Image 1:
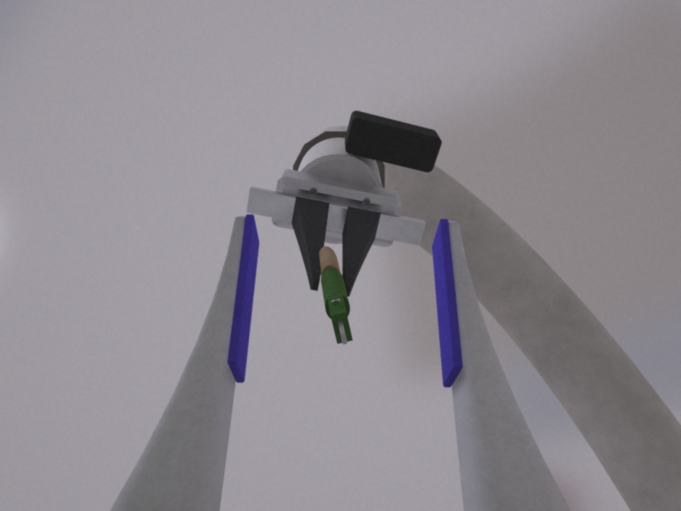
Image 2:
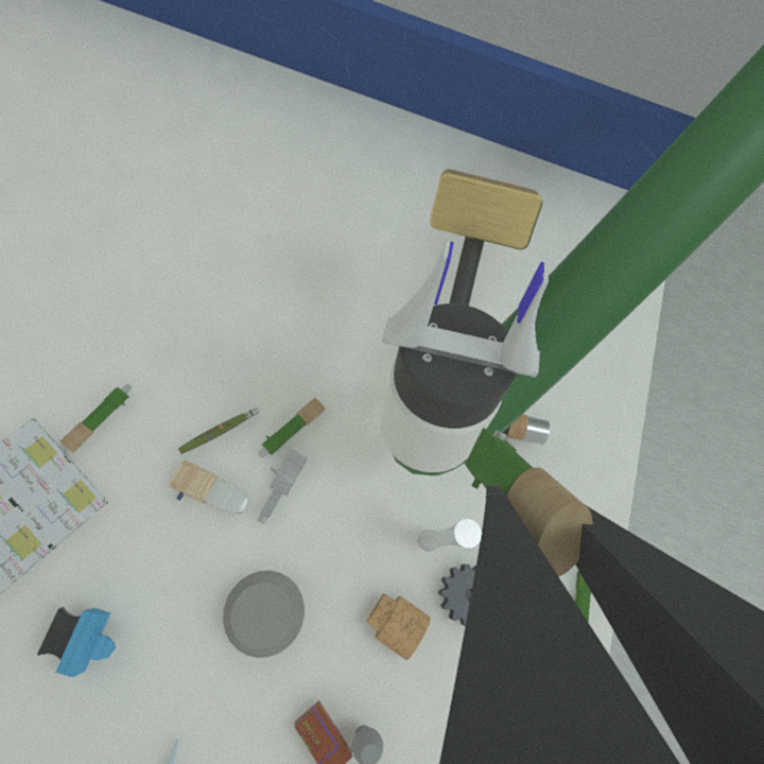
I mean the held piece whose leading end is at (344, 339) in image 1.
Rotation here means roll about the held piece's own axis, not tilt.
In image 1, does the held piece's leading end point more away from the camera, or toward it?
toward
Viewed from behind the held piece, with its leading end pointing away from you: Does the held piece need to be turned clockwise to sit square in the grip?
no
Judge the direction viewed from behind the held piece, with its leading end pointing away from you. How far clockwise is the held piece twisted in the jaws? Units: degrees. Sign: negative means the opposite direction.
22.7
